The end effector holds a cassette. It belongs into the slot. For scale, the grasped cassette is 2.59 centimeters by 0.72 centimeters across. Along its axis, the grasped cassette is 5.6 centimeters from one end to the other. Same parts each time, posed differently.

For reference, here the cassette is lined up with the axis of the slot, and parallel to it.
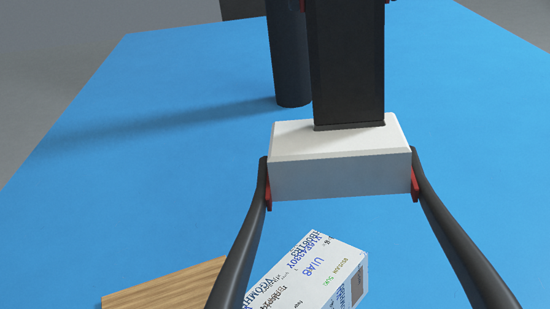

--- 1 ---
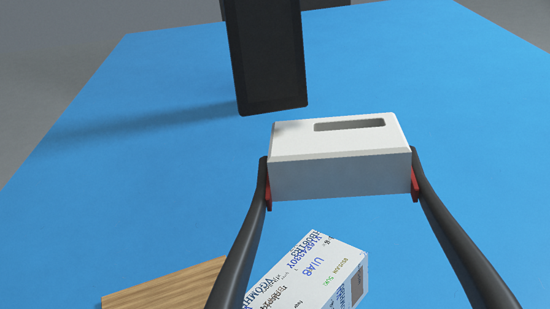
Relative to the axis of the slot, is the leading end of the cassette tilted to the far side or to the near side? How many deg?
near side, 5 deg
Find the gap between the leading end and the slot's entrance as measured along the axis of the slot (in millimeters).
8 mm

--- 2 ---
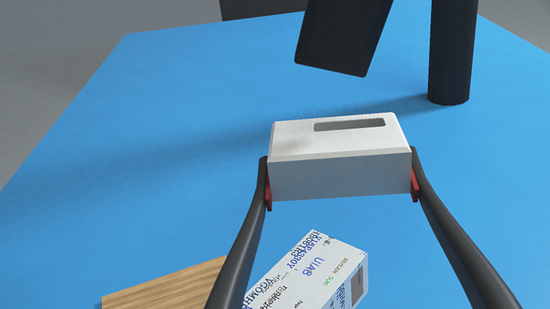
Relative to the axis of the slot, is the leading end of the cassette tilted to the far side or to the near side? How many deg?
far side, 12 deg
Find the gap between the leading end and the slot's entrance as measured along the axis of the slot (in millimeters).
23 mm

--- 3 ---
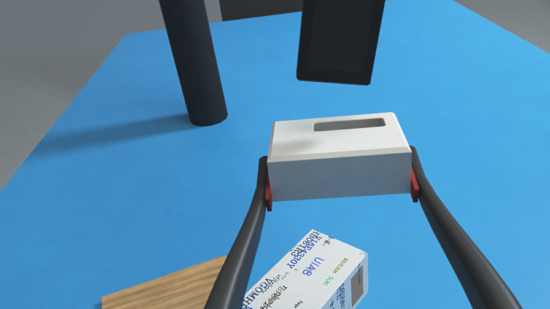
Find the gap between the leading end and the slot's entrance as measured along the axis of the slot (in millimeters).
19 mm

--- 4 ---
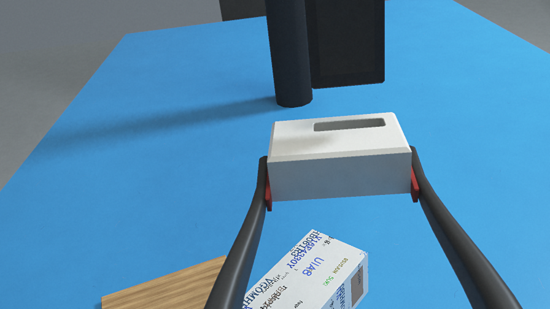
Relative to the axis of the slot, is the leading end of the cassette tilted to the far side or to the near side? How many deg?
0 deg
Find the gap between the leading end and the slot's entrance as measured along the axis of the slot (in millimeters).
16 mm

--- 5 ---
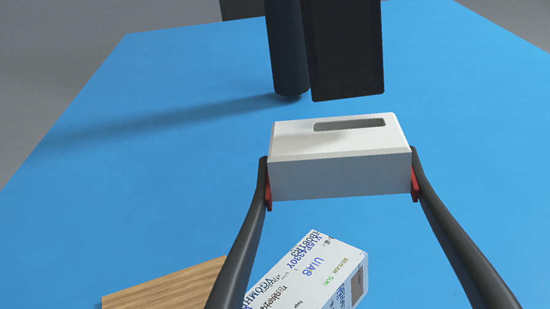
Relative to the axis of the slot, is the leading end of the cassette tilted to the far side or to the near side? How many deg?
0 deg
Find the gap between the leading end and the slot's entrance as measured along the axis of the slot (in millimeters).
12 mm

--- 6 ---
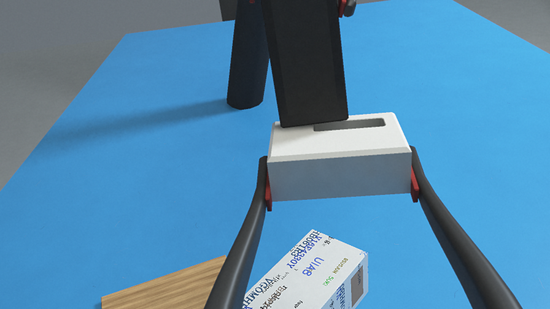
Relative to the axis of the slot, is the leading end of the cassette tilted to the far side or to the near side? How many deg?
near side, 5 deg
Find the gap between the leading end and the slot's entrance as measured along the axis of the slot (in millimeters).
1 mm
